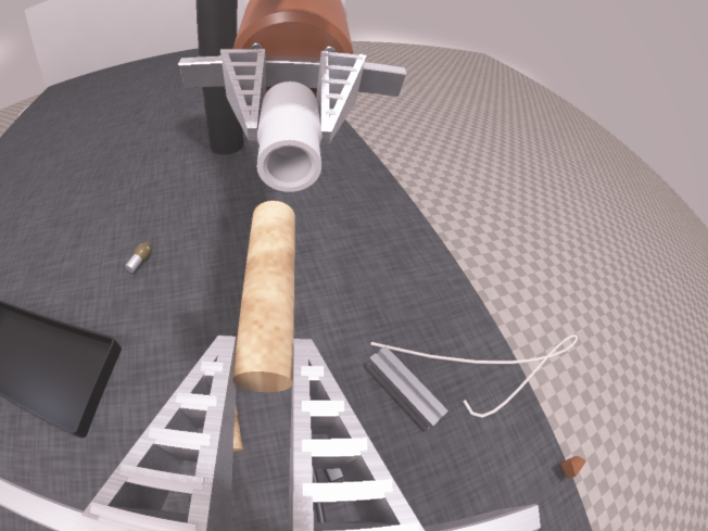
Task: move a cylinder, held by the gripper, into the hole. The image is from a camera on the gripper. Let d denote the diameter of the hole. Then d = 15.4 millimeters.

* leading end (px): x=273, y=217
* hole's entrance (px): x=289, y=167
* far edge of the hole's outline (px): x=288, y=184
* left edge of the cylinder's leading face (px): x=253, y=216
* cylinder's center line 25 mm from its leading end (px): x=269, y=282
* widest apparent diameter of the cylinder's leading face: 42 px
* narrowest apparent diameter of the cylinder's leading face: 31 px
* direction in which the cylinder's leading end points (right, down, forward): [0.02, -0.75, 0.66]
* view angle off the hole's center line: 35.6°
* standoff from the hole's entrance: 21.3 mm
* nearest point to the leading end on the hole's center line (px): x=288, y=209
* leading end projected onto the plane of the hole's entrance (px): x=276, y=175
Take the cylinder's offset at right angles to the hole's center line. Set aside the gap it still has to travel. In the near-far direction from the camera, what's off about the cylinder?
It's too far from the camera.
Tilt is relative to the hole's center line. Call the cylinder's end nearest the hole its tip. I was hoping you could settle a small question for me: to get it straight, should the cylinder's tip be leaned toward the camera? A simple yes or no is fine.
Yes
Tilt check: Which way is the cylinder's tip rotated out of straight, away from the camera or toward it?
The tip is rotated 2.3° away from the camera.
